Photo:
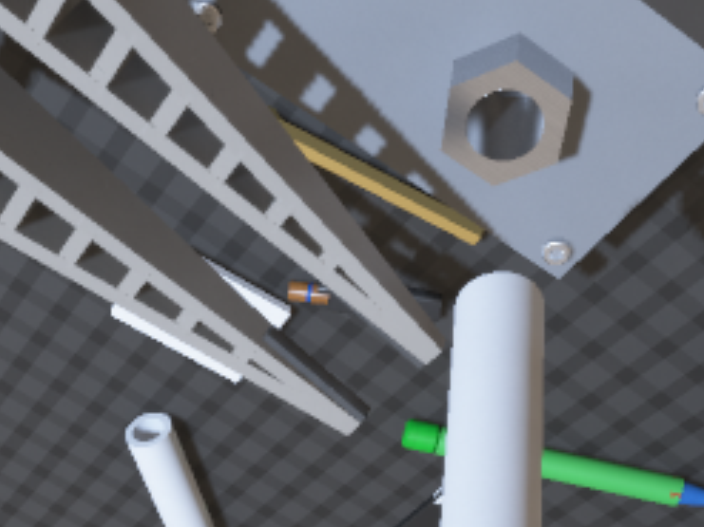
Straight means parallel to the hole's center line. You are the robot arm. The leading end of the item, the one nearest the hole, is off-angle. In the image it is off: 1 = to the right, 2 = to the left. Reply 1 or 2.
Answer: 2
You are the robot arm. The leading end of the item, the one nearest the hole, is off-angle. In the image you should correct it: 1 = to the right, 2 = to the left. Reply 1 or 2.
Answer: 1
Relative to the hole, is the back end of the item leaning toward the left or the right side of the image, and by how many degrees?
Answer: Toward the right side, 3 degrees
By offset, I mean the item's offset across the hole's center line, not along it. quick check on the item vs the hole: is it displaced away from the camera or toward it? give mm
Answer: toward the camera, 4 mm
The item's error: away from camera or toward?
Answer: Toward the camera.
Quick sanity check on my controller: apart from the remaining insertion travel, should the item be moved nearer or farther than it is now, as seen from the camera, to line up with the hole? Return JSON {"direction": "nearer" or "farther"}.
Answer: {"direction": "farther"}
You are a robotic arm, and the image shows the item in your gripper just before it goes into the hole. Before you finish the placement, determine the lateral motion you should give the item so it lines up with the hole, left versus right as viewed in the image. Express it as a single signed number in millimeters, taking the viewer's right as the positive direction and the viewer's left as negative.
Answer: -3 mm
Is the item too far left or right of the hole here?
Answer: right
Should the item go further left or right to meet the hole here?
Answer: left
